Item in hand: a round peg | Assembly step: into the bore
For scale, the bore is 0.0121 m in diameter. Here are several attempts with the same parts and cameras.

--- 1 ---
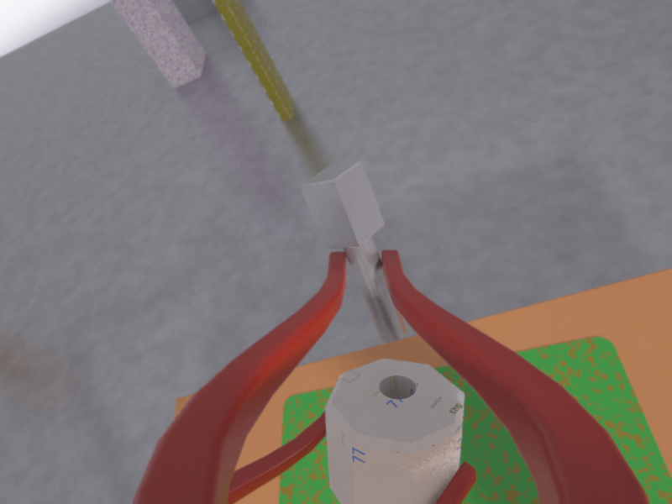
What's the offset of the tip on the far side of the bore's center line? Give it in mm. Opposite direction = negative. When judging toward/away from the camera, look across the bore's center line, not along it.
8.9
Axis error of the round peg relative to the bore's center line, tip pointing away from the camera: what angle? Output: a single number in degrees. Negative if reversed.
2
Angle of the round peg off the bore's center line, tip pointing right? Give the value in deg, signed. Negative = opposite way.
18
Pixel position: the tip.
(393,333)
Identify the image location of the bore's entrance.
(397,387)
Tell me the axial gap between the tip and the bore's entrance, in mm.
14.8 mm

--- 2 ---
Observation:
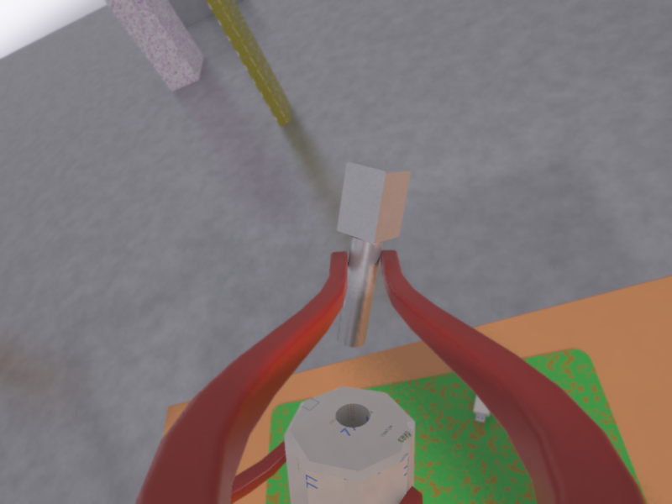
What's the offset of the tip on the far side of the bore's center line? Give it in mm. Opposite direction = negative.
1.7
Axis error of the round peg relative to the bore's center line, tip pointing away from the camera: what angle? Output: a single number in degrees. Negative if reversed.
-3
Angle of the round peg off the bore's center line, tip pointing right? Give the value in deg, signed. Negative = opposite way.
-10
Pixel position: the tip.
(350,339)
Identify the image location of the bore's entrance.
(352,415)
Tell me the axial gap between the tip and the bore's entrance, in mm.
29.8 mm

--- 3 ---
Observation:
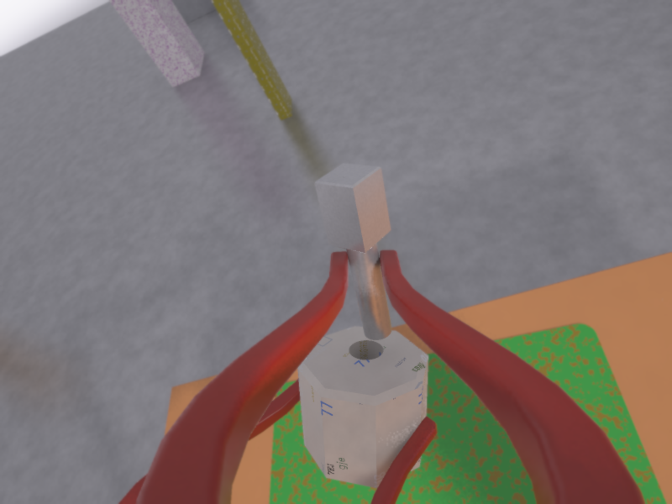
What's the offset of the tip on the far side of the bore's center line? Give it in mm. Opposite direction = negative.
-1.6
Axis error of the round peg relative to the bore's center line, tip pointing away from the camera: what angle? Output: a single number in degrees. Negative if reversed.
9
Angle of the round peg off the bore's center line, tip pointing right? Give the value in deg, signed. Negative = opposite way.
8
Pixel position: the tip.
(377,330)
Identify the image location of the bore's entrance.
(366,349)
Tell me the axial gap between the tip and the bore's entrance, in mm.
8.7 mm

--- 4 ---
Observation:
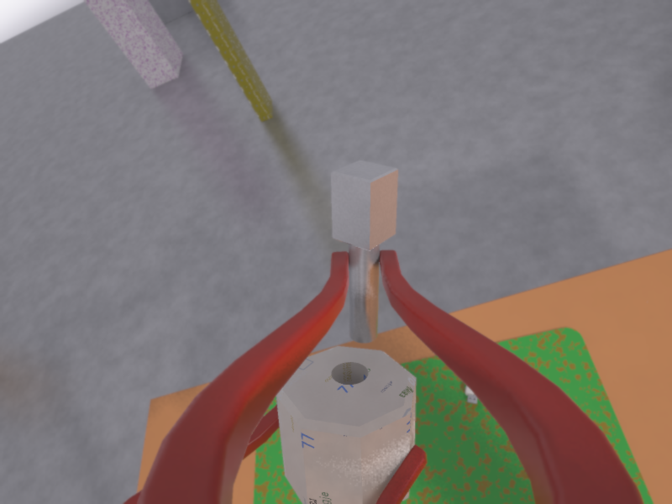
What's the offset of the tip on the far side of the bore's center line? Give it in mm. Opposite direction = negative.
9.8
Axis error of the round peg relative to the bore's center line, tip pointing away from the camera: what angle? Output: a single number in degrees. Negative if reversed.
5
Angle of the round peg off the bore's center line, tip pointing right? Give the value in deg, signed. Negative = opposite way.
-1
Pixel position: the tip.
(363,334)
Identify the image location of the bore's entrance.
(349,373)
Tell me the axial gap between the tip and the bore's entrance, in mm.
8.5 mm

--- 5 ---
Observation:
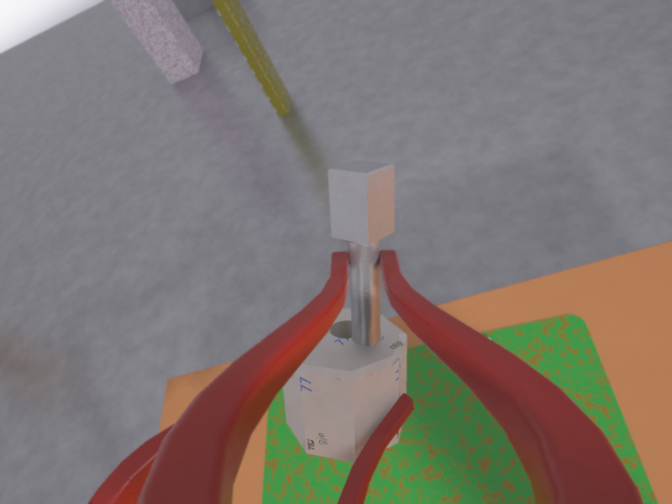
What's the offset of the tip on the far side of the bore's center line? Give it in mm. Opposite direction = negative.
-11.9
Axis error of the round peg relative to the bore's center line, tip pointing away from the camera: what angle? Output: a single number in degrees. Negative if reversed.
0
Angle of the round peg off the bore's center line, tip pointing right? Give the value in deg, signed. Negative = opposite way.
0
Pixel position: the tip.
(366,338)
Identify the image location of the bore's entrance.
(346,329)
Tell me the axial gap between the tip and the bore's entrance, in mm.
3.7 mm

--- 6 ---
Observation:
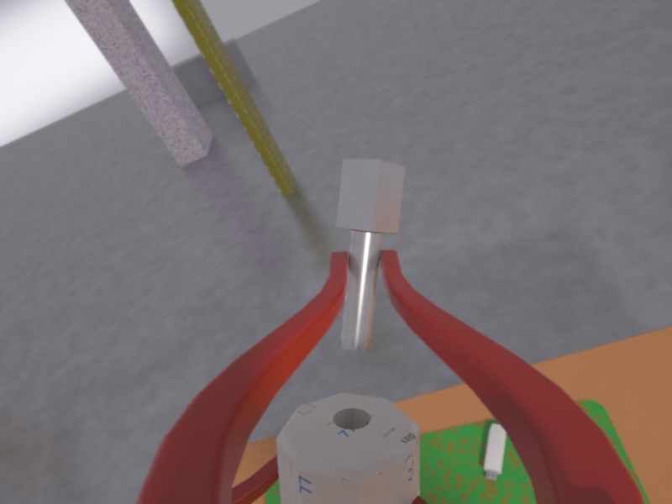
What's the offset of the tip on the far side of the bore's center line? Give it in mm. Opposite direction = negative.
2.7
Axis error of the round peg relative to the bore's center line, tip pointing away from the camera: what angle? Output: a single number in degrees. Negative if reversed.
-9
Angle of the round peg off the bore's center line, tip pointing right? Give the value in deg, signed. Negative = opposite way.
-8
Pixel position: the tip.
(354,346)
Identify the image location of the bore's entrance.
(351,418)
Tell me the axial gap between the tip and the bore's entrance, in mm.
23.6 mm

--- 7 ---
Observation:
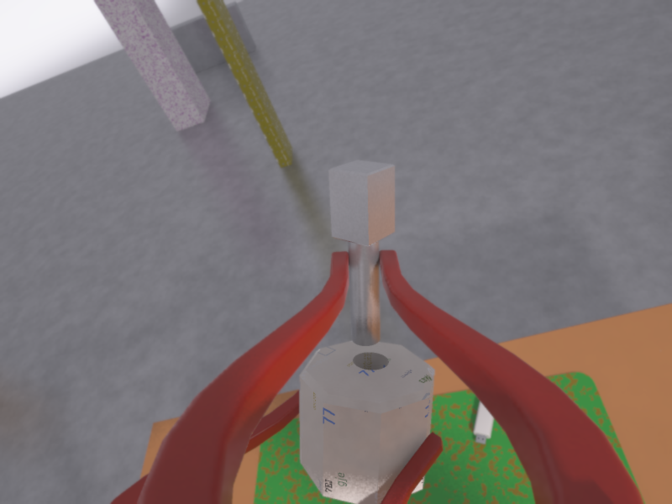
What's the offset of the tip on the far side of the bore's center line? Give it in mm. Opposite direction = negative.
-0.2
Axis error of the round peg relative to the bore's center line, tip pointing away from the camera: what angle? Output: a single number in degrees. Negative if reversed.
6
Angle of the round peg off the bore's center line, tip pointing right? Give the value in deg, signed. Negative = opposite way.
3
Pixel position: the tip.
(365,338)
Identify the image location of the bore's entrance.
(370,360)
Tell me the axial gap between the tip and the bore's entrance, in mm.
8.5 mm

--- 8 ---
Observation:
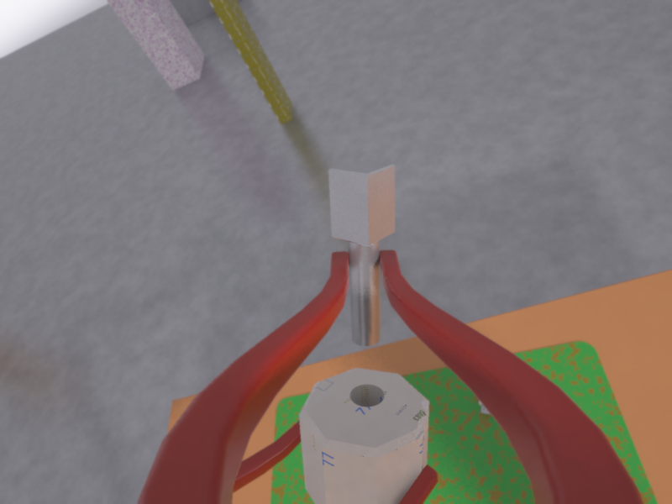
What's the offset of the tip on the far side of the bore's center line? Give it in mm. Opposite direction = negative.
0.0
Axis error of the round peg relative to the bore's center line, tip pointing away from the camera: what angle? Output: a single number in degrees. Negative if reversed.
0
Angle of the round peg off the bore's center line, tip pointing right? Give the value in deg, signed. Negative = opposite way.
0
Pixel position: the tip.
(365,338)
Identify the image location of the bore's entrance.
(367,395)
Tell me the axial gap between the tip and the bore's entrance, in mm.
23.5 mm
